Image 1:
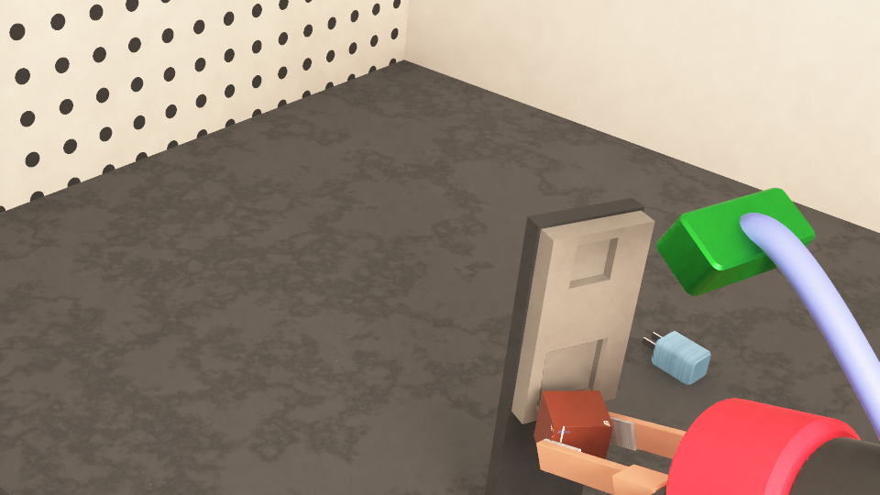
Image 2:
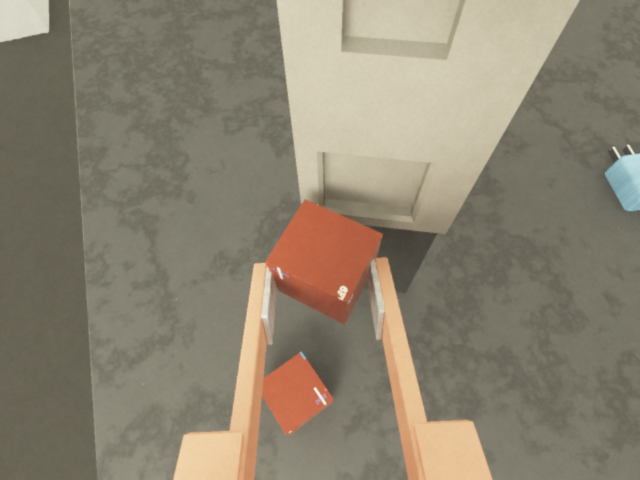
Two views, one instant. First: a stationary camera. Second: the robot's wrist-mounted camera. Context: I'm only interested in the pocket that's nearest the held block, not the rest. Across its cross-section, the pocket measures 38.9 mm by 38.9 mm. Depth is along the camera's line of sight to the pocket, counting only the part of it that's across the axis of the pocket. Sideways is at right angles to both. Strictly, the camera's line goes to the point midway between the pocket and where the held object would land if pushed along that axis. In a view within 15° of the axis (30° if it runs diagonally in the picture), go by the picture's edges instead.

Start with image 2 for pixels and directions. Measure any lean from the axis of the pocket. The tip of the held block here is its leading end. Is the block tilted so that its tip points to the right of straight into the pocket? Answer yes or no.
yes

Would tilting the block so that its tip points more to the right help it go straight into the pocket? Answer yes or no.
no

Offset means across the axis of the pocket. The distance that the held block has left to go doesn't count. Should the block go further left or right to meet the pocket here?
right

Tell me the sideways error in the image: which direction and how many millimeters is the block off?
Left, 10 mm

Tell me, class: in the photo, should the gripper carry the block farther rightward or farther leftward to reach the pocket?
It should carry it farther rightward.

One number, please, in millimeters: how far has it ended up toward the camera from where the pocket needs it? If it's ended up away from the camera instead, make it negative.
-15 mm
